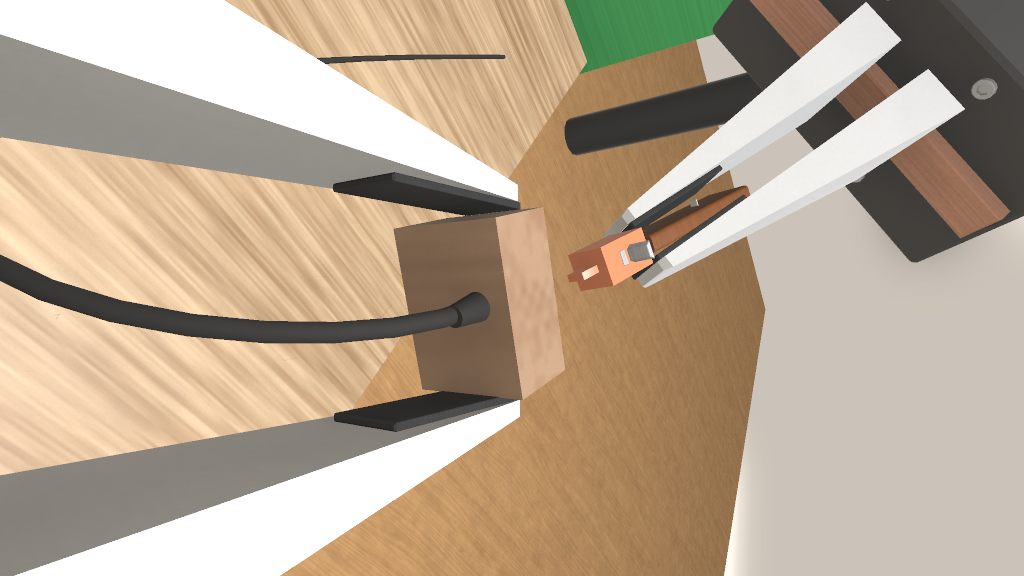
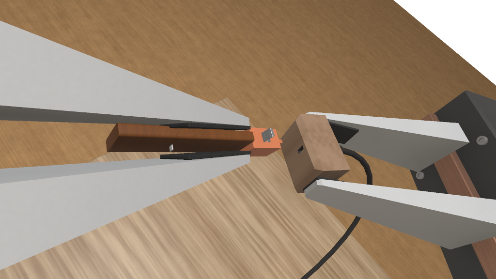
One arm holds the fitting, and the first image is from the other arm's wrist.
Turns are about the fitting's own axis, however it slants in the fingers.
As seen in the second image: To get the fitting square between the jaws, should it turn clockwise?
Yes

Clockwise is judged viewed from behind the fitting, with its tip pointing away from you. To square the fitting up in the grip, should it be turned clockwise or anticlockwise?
Clockwise
